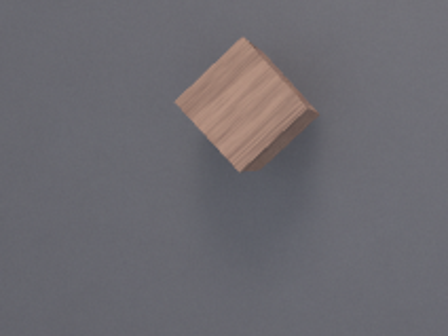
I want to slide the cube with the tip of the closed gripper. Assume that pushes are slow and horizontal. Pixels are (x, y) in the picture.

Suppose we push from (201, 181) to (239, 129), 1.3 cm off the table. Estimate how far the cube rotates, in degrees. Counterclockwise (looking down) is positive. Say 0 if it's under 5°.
0

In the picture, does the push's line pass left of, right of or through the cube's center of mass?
Through it

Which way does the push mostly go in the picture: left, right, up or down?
up
